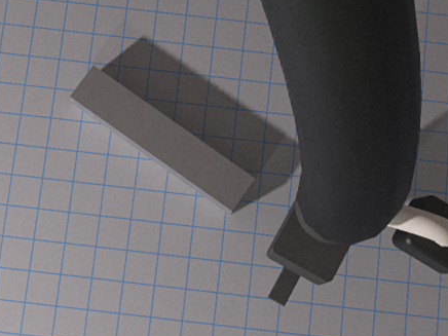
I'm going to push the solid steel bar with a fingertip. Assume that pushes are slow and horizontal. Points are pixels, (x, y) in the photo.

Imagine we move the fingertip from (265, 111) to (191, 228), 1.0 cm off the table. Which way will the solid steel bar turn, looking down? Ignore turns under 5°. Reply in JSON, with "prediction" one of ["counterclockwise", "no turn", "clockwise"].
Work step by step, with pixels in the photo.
In the photo, it goes mostly down.
The center of mass is at (161, 140).
The push's line passes right of the center of mass.
Pushing down, right of the center of mass, turns it clockwise.
Answer: {"prediction": "clockwise"}
